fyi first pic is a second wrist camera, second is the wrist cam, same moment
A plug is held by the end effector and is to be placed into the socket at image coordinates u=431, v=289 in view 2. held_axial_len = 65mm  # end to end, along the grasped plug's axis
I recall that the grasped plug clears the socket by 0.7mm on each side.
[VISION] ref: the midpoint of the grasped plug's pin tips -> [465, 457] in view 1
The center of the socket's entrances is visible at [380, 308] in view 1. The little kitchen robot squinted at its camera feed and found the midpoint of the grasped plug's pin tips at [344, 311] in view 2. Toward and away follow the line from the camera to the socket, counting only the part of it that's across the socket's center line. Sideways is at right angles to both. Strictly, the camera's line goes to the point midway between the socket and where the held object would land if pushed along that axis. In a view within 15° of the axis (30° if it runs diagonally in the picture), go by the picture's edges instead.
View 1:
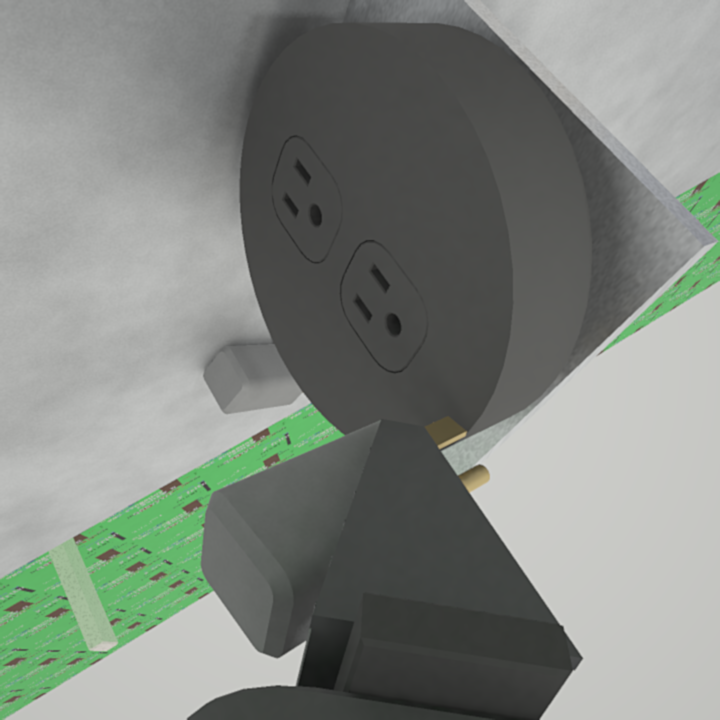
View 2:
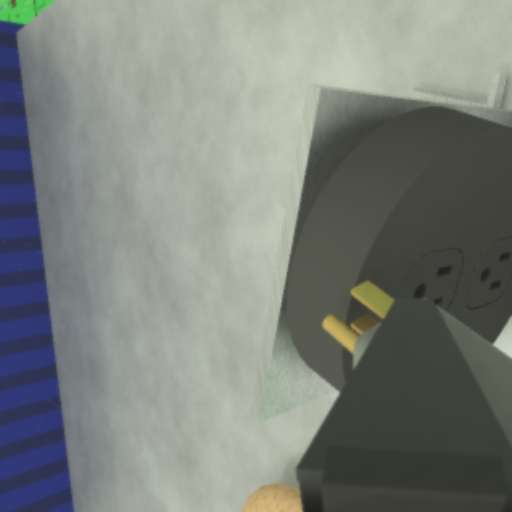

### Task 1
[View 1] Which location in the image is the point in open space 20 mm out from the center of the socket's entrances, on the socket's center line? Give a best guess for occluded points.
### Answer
[319, 326]
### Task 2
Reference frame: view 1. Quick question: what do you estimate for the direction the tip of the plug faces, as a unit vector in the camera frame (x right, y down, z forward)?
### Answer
[0.75, -0.25, 0.62]
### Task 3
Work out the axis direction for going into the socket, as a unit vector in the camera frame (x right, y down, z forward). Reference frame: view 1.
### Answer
[0.78, -0.27, 0.56]
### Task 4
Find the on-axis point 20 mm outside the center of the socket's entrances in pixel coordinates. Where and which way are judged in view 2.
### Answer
[477, 316]
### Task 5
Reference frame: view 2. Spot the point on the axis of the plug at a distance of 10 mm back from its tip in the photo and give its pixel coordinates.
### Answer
[367, 330]
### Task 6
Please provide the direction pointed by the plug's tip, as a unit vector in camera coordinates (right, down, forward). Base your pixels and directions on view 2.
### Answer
[-0.68, -0.45, 0.58]
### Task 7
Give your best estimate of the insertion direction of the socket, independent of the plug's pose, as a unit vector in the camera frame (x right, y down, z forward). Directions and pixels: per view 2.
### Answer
[-0.71, -0.39, 0.59]
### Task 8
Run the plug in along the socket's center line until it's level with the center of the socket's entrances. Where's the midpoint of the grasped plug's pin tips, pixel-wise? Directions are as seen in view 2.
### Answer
[337, 306]
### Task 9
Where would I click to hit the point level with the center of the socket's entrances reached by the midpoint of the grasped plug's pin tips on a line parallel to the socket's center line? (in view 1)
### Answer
[474, 453]
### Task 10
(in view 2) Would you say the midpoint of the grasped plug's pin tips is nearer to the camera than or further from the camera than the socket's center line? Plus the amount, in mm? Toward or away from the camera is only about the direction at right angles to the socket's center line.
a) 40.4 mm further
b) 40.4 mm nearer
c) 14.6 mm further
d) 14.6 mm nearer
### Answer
b
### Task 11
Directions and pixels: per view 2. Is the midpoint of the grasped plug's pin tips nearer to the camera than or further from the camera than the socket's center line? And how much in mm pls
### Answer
nearer, 40.4 mm
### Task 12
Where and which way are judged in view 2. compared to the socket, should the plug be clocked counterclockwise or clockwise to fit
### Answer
clockwise
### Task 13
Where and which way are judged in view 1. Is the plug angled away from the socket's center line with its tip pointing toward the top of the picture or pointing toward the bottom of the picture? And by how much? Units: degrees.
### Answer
0°
